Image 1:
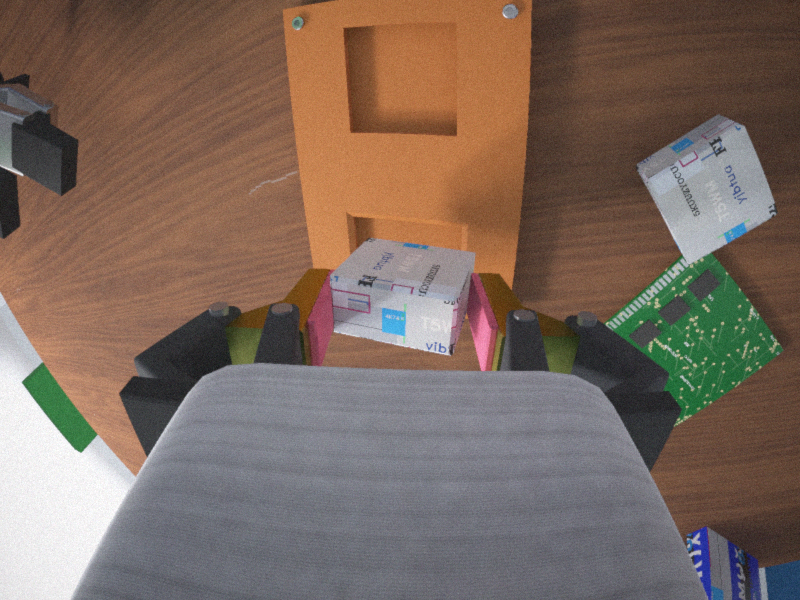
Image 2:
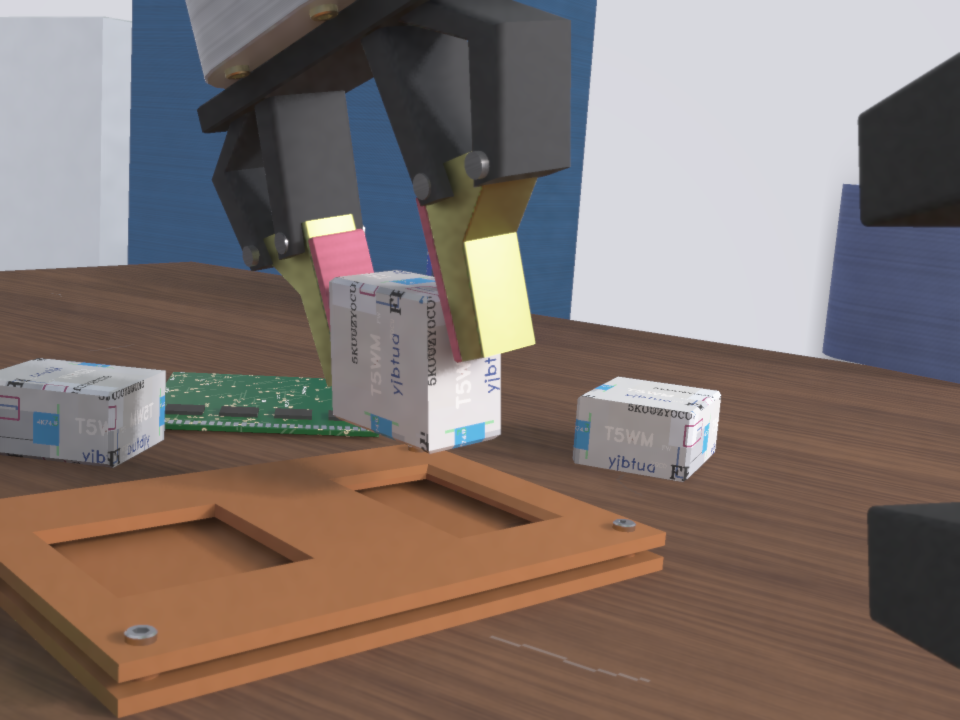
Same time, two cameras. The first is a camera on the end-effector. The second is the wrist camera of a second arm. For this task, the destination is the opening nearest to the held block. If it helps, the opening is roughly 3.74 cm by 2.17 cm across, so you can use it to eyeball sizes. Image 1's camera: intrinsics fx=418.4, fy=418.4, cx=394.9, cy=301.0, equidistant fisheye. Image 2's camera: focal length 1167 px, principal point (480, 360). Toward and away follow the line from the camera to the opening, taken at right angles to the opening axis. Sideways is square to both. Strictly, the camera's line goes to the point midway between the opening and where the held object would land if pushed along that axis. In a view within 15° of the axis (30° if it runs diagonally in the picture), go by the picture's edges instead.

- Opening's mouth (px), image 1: (405, 252)
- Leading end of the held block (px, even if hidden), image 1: (420, 269)
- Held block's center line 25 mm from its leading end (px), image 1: (395, 309)
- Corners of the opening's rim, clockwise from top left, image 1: (351, 217), (461, 228), (458, 287), (357, 272)
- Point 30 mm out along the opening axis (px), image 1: (373, 300)
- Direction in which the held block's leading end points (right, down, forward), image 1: [0.31, -0.48, 0.82]
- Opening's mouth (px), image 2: (442, 497)
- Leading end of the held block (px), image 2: (414, 428)
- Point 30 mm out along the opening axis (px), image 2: (452, 346)
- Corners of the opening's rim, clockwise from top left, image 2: (342, 480), (426, 467), (548, 515), (461, 533)
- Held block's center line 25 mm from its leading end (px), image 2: (412, 304)
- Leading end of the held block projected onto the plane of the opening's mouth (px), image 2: (410, 487)
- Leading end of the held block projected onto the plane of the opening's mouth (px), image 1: (430, 251)
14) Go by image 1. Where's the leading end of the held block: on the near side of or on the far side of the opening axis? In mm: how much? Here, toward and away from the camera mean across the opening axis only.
Near side, 5.2 mm
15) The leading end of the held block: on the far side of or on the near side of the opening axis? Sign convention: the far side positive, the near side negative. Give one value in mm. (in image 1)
-5.2
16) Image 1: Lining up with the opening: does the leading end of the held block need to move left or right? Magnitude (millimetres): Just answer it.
Left, 6.9 mm
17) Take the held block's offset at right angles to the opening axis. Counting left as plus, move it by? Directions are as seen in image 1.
6.9 mm
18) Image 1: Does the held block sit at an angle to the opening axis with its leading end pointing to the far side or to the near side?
Far side
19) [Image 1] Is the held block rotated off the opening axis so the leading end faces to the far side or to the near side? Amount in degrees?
Far side, 4.6°
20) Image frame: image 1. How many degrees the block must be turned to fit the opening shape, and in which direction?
1.7° counterclockwise
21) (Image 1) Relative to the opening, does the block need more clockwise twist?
No.
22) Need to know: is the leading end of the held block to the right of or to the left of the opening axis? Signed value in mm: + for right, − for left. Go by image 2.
-6.4
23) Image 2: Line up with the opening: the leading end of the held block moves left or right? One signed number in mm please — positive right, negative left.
6.4
